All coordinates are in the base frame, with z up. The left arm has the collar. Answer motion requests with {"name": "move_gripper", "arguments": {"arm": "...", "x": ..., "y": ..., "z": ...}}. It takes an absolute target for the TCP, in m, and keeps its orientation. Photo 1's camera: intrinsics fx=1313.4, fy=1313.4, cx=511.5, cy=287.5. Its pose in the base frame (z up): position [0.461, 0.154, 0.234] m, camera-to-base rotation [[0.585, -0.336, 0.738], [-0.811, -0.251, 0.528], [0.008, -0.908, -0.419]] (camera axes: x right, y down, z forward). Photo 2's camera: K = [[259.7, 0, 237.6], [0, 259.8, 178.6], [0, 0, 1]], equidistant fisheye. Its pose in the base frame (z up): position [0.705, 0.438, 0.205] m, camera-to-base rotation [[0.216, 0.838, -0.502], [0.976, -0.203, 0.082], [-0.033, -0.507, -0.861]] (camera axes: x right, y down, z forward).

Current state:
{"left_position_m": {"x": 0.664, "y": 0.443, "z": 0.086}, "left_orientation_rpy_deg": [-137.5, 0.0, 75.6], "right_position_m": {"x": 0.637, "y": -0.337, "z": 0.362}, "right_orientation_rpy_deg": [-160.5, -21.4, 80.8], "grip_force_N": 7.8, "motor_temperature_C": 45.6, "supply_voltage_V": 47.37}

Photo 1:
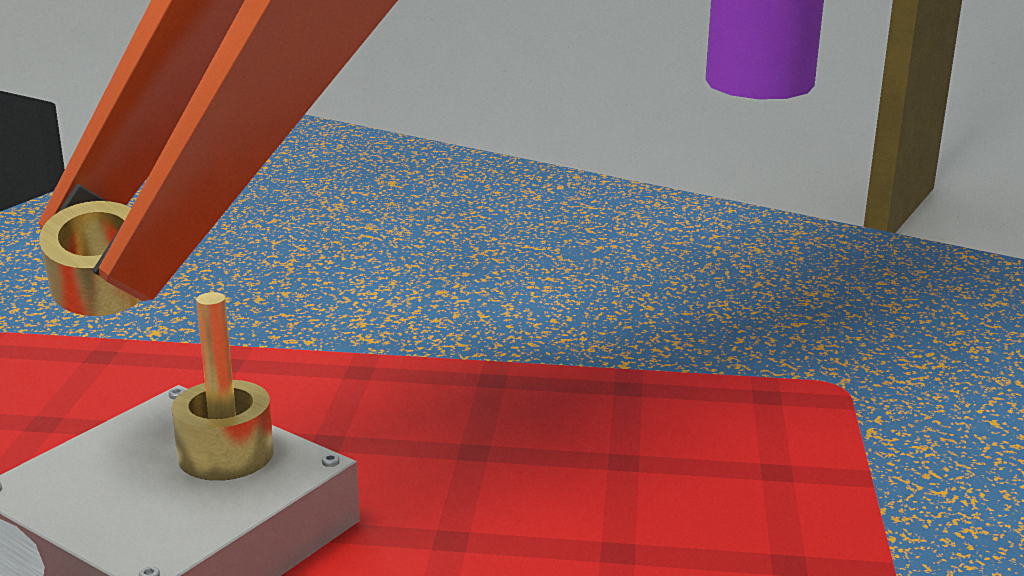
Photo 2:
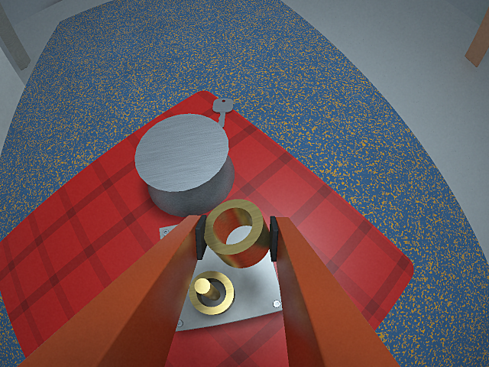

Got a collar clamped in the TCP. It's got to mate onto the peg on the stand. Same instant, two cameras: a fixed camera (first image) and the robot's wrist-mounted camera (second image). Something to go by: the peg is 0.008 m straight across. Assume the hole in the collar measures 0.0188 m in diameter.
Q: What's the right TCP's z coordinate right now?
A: 0.362 m
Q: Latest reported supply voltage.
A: 47.37 V
